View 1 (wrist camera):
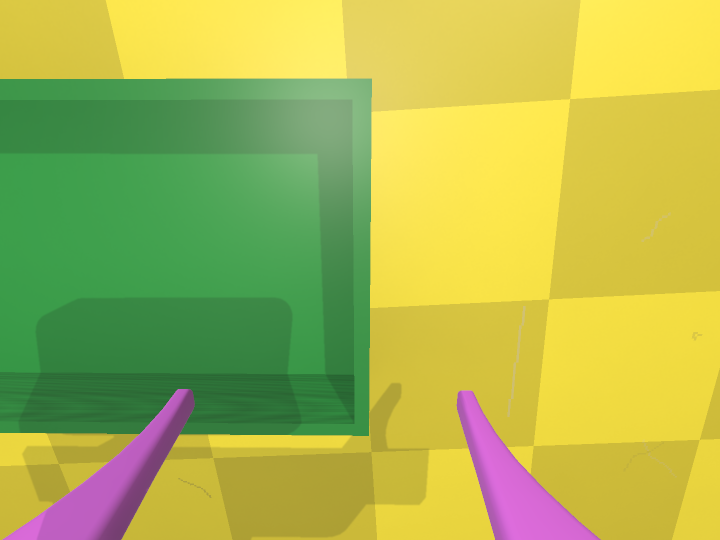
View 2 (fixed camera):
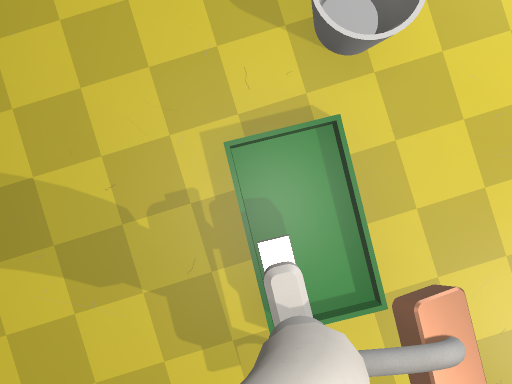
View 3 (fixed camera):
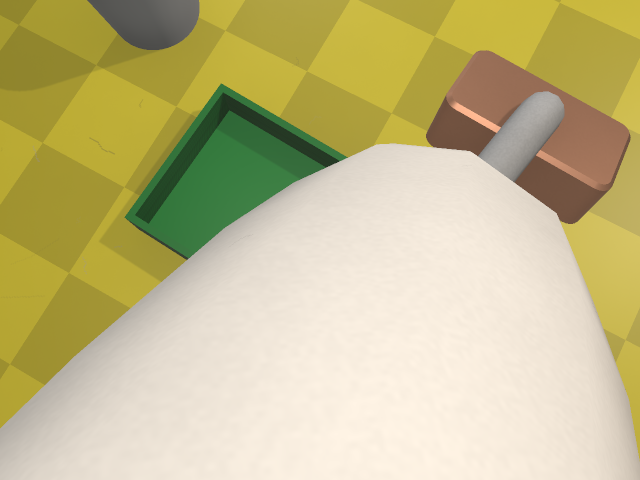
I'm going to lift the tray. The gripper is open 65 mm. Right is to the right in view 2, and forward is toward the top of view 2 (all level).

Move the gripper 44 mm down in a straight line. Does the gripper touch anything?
Yes.
